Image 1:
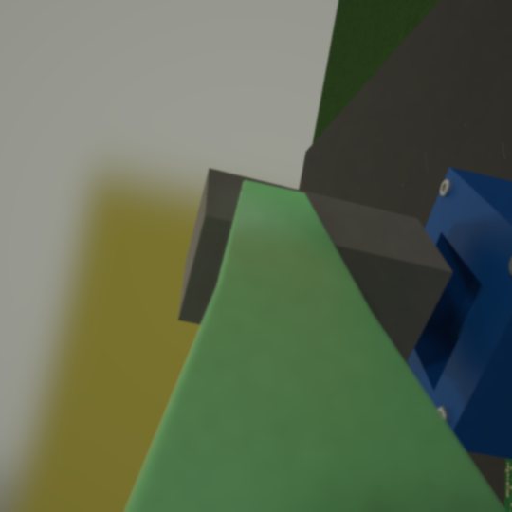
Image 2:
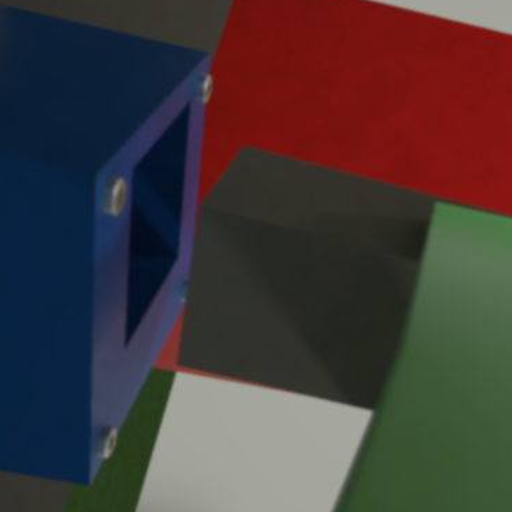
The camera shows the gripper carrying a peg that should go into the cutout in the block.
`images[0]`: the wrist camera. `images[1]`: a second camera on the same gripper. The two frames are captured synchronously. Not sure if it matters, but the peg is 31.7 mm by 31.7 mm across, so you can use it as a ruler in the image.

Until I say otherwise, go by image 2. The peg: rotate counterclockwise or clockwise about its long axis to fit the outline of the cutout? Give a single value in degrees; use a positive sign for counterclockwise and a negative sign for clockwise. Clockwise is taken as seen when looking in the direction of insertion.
3
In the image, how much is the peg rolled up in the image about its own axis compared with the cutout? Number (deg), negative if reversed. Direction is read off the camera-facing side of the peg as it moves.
3
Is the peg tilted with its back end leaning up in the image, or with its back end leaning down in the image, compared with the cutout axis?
Down
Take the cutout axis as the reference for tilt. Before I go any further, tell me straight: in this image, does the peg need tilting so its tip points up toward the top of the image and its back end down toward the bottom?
No
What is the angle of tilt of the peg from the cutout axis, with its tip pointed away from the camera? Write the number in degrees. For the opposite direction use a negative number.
1
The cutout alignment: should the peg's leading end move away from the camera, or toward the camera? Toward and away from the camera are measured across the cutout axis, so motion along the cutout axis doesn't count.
Toward
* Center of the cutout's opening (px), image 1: [437, 307]
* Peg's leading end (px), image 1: [411, 289]
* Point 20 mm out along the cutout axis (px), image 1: [374, 294]
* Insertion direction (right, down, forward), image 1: [0.97, 0.20, 0.11]
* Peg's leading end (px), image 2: [211, 250]
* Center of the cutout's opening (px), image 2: [158, 220]
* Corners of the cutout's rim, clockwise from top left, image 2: [191, 99], [178, 257], [124, 350], [132, 169]
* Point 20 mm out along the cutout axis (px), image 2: [268, 242]
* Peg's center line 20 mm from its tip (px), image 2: [316, 276]
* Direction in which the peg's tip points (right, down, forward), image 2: [-0.97, -0.24, -0.10]
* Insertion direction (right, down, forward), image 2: [-0.97, -0.20, -0.11]
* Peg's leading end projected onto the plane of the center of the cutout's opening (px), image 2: [157, 239]
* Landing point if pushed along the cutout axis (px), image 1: [442, 295]
